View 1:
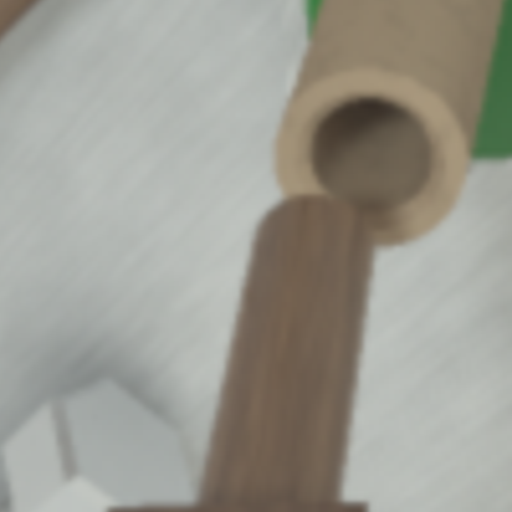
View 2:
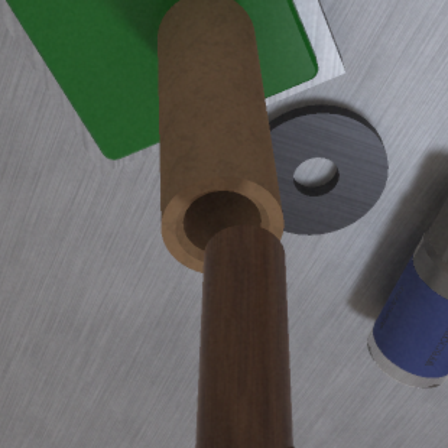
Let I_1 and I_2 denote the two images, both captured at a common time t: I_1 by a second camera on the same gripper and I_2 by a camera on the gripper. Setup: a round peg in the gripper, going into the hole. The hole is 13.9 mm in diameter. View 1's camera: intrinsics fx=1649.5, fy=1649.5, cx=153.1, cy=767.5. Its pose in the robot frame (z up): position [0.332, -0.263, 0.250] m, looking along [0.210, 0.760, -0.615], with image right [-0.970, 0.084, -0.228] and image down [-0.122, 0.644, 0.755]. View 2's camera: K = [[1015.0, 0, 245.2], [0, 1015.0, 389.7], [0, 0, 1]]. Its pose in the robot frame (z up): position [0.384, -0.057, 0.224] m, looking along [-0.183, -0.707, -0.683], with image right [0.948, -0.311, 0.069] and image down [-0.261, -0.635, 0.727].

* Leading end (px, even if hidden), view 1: [315, 241]
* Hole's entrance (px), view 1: [369, 163]
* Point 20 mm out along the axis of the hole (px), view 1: [340, 265]
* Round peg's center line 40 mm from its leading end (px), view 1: [271, 489]
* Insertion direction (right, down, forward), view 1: [0.23, -0.76, 0.61]
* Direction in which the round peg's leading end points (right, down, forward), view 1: [0.16, -0.78, 0.61]
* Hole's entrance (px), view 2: [222, 228]
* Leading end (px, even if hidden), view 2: [244, 251]
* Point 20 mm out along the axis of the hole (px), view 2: [229, 304]
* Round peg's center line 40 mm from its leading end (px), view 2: [244, 435]
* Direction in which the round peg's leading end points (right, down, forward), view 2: [0.00, -0.73, 0.69]
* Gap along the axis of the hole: 11.7 mm
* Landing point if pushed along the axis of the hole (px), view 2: [240, 209]
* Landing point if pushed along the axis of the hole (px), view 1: [332, 184]
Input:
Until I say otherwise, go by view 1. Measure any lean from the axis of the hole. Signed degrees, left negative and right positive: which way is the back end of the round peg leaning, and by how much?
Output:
+4°
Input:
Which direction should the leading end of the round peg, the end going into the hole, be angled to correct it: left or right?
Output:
right
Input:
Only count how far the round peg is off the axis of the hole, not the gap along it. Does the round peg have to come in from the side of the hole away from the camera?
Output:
Yes
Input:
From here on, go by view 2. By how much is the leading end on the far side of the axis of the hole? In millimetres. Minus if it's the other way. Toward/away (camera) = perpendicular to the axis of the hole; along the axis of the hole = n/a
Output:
-3.7
